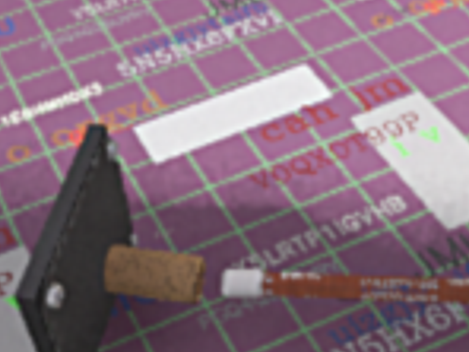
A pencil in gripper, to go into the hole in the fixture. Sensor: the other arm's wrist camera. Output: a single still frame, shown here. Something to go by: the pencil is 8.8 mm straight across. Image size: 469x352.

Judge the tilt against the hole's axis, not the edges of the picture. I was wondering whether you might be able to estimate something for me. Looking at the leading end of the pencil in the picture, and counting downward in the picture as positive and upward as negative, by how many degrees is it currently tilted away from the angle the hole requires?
+6°

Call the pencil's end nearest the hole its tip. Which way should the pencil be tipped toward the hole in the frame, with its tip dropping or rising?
rising

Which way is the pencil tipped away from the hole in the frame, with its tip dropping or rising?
dropping
